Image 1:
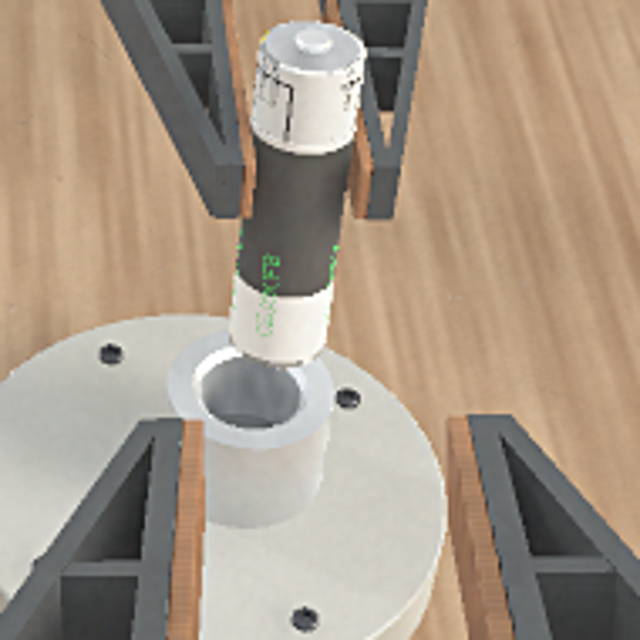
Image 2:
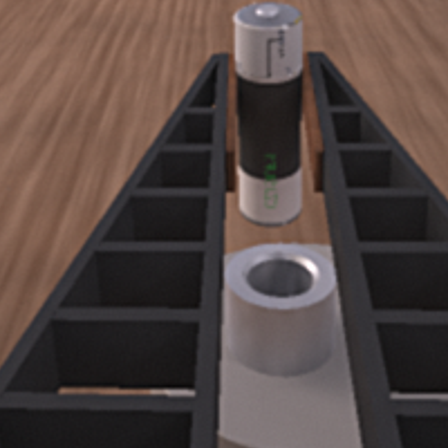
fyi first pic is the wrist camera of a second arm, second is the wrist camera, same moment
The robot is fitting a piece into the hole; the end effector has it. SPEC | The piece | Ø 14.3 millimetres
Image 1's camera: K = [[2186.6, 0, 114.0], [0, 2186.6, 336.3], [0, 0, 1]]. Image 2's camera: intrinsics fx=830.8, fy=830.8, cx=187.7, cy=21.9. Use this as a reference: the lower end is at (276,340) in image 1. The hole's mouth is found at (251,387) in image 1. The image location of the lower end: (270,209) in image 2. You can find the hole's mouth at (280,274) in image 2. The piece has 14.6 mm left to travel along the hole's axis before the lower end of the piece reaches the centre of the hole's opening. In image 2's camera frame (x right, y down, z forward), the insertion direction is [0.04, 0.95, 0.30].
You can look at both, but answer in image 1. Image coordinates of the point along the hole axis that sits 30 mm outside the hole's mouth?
(270,242)

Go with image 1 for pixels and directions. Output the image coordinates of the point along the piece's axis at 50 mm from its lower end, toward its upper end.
(312,45)

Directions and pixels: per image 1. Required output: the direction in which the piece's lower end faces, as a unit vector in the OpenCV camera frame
[-0.05, 0.79, 0.61]

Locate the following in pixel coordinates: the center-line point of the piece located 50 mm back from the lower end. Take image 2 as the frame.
(268,14)

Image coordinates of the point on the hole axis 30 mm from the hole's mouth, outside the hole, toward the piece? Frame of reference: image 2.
(279,158)

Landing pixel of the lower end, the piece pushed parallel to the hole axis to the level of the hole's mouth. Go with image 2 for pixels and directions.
(270,263)

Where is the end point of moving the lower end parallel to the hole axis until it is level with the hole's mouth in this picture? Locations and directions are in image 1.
(266,408)

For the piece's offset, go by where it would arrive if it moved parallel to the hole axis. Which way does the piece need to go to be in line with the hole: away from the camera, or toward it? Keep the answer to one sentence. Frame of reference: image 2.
It needs to go toward the camera.

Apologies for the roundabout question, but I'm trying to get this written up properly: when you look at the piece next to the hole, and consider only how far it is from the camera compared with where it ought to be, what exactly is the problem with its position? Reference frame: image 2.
It's too far from the camera

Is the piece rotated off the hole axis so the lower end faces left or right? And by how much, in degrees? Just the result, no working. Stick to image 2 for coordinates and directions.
0 degrees

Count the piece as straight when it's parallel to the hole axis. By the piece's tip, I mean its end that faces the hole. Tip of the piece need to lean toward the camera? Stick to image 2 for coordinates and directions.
Yes

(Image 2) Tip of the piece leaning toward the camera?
No
